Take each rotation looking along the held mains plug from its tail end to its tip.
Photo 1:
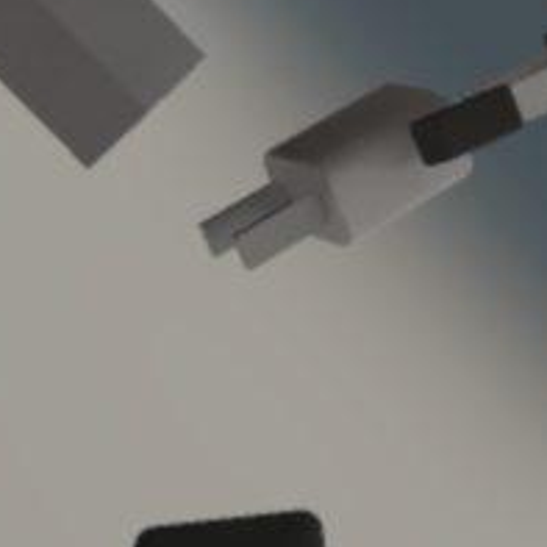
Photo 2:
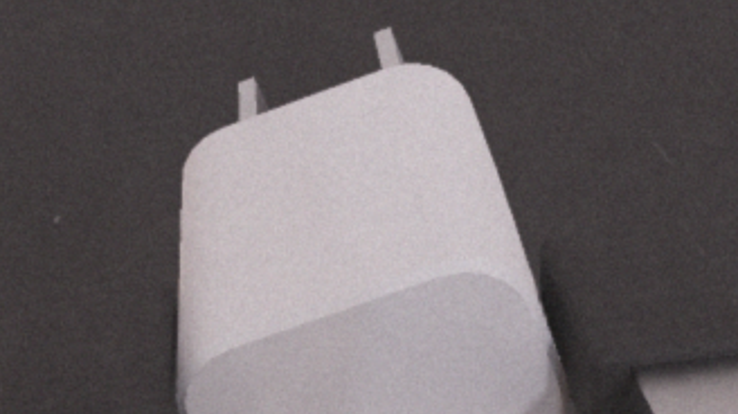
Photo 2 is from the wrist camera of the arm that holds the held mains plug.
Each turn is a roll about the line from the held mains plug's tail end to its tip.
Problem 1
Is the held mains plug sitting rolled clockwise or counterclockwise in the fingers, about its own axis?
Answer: counterclockwise
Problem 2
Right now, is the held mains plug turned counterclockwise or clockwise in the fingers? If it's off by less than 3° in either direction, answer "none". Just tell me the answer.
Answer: counterclockwise
